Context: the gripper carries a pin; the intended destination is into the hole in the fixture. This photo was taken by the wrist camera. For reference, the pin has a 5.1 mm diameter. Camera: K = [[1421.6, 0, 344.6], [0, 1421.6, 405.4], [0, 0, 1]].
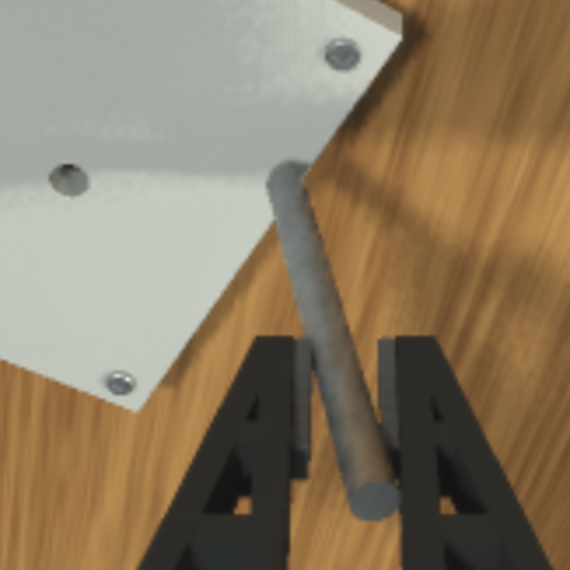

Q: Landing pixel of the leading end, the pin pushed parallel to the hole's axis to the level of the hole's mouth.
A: [283, 158]

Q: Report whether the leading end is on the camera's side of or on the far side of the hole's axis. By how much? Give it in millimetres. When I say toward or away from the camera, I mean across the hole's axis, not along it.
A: camera's side, 9.2 mm

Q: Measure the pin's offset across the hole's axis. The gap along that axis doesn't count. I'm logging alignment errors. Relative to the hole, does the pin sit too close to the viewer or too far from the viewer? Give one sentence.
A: It sits too close to the viewer.

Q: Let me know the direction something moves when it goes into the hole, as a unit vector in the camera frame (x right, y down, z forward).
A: [0.00, -0.71, 0.70]

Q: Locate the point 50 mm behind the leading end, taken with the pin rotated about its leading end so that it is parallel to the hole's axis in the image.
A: [268, 447]

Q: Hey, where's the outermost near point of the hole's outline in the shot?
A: [70, 164]

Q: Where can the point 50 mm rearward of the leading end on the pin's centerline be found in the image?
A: [345, 395]

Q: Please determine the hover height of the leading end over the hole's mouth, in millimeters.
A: 3.4 mm

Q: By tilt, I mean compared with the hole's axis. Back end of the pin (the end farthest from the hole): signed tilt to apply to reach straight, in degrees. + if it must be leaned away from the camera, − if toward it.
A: 10°

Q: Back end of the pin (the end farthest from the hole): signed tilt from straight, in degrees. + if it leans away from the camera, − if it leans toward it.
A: -10°

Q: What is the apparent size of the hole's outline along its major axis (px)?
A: 41 px

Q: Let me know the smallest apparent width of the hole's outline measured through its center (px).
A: 31 px

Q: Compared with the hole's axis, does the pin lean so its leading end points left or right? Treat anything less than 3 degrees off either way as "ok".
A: left

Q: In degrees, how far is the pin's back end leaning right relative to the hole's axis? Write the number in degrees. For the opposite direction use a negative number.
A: 8

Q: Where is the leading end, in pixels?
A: [282, 173]

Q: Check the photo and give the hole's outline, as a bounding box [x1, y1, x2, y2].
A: [49, 164, 89, 196]

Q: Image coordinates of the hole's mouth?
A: [69, 180]
